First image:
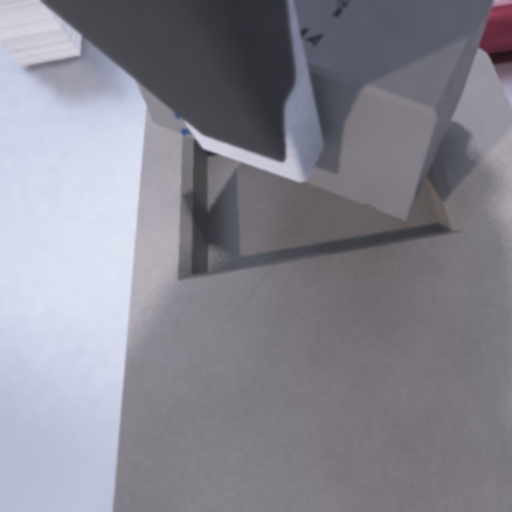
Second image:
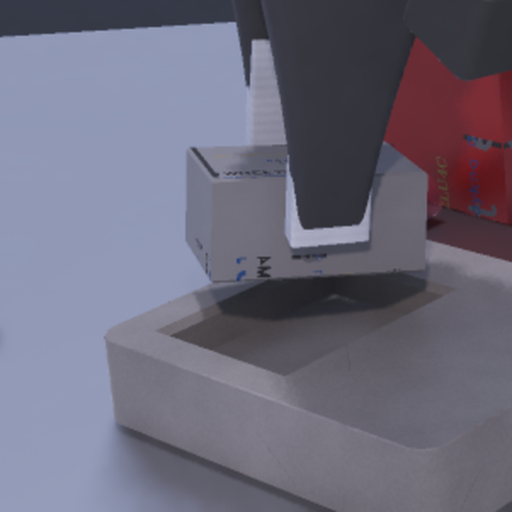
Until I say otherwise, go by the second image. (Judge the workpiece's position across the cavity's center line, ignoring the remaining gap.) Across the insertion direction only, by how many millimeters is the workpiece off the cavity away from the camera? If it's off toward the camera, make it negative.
+7.3 mm
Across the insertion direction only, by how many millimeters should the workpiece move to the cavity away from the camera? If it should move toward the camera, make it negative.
-7.3 mm
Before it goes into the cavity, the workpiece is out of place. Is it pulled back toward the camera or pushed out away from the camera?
Pushed out
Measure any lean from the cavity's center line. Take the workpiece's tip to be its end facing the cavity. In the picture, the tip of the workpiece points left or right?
left
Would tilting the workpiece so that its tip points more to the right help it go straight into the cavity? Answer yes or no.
yes
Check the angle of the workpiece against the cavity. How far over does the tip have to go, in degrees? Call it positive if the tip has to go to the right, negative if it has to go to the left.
+6°
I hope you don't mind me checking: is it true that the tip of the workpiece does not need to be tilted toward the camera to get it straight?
Yes
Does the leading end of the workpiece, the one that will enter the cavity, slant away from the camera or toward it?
toward
